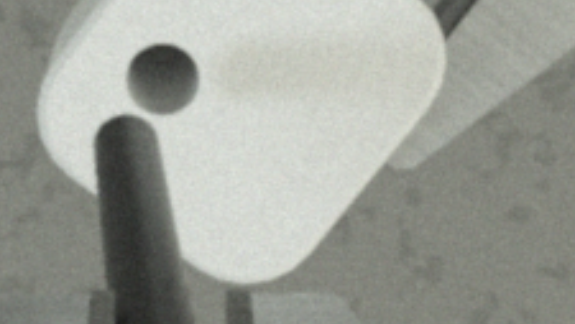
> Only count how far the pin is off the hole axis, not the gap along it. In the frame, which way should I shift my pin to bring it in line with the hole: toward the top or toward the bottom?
top
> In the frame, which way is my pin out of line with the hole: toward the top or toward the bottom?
bottom
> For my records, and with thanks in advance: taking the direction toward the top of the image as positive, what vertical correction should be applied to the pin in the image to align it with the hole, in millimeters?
+2 mm
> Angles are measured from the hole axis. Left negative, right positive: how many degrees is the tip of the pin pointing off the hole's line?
-4.3°
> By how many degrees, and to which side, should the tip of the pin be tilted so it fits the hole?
4.3° to the right
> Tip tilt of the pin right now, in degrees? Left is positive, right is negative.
+4.3°
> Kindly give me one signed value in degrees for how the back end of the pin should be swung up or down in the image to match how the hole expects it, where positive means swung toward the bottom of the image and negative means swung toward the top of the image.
-7.4°
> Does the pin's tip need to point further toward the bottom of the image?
Yes
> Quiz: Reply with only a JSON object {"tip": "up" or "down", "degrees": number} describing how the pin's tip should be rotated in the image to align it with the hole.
{"tip": "down", "degrees": 7.4}
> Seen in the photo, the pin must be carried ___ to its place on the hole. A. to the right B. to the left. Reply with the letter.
A
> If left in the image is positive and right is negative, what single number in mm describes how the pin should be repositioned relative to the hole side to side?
-3 mm
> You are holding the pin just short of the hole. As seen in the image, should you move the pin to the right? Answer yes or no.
Yes
